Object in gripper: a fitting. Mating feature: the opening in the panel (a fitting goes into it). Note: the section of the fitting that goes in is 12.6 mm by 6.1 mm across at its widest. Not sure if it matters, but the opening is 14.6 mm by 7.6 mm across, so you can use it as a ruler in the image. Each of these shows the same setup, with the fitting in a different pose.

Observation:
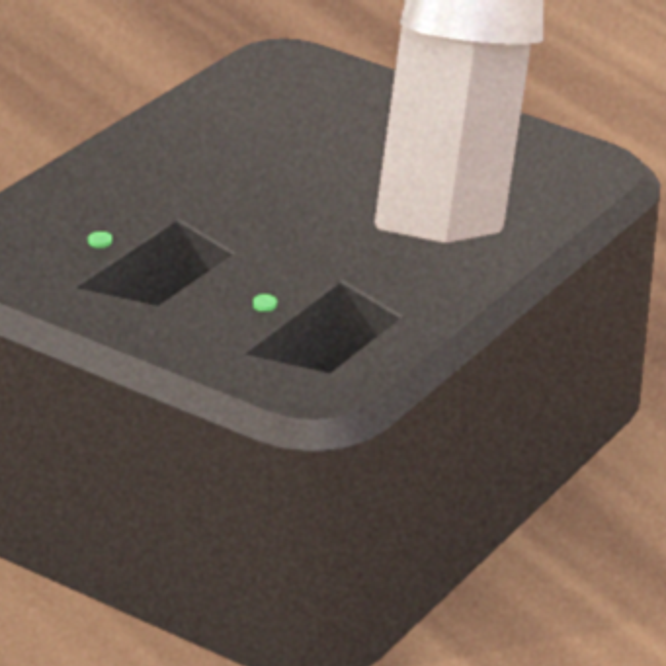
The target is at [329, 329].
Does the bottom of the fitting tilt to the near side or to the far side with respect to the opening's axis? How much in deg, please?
19° to the near side

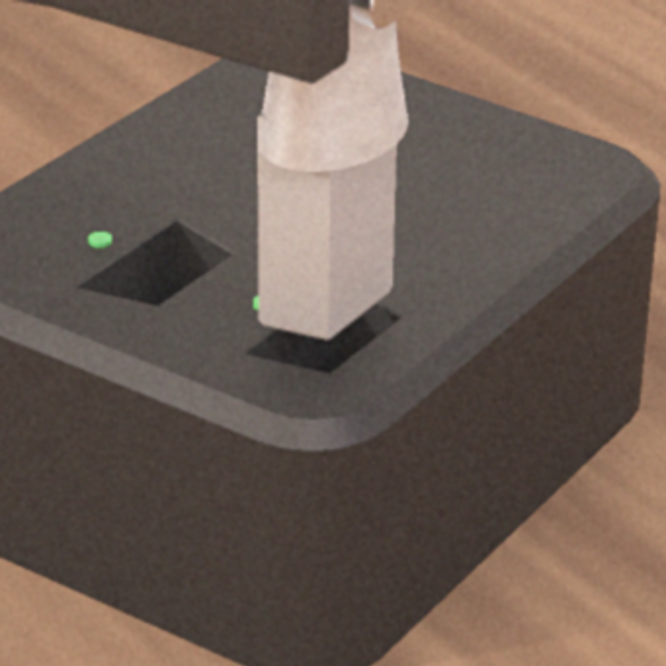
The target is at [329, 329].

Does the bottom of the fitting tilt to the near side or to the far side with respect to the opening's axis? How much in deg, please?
0°

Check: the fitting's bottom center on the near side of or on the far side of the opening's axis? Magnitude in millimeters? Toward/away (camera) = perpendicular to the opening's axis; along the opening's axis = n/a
0 mm

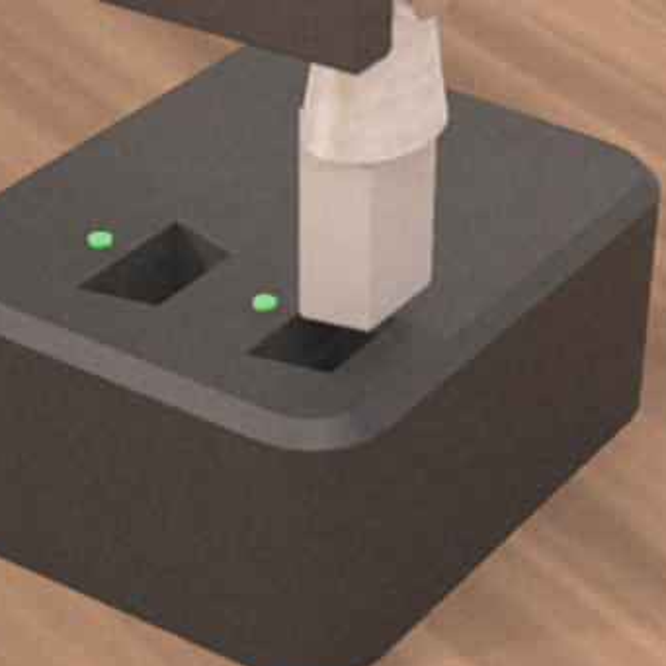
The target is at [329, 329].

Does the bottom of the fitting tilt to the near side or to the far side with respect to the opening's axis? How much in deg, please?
0°

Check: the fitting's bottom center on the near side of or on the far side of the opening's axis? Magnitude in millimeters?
1 mm to the far side
